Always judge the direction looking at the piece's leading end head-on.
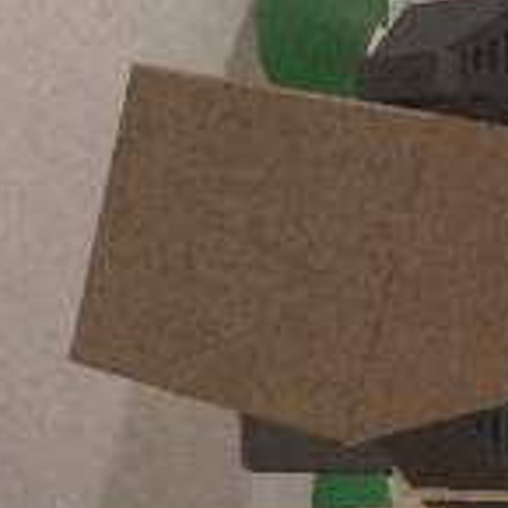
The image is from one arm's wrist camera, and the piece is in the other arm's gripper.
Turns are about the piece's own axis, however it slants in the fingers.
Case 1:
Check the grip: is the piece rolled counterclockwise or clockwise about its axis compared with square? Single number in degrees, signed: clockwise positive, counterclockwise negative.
15.8
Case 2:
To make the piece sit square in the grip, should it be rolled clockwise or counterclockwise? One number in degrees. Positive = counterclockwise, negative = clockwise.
15.8
